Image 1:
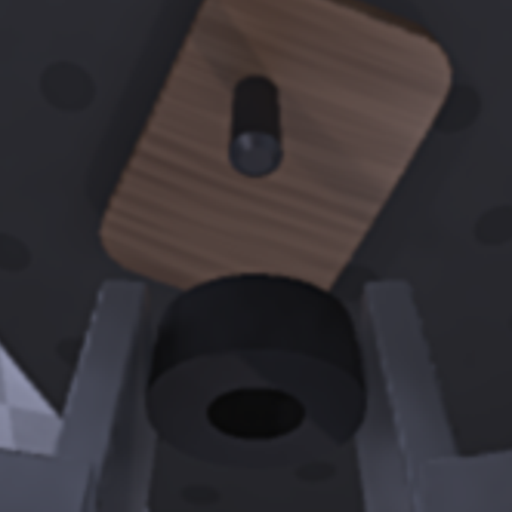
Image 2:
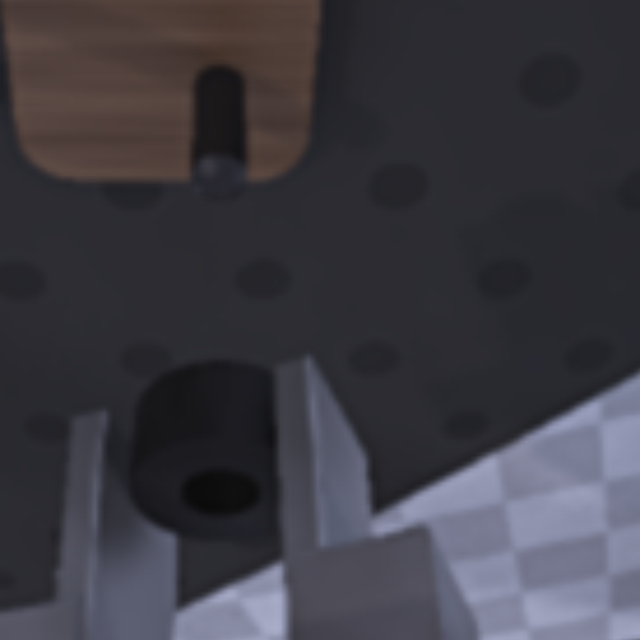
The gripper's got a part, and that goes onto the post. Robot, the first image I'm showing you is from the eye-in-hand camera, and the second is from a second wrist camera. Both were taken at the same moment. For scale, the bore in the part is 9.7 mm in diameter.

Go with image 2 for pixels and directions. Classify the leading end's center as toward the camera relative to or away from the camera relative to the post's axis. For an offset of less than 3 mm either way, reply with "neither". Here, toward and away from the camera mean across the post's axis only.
neither
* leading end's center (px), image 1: (256, 338)
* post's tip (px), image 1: (255, 161)
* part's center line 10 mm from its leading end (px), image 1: (256, 402)
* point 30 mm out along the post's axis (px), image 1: (255, 274)
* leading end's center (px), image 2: (221, 416)
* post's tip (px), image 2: (219, 186)
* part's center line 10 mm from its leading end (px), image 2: (220, 481)
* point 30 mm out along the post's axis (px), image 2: (220, 335)
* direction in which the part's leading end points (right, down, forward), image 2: [0.02, -0.70, 0.72]
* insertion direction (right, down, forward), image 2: [0.01, -0.72, 0.69]
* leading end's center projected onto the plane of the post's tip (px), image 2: (220, 189)
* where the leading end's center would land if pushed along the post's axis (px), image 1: (256, 157)
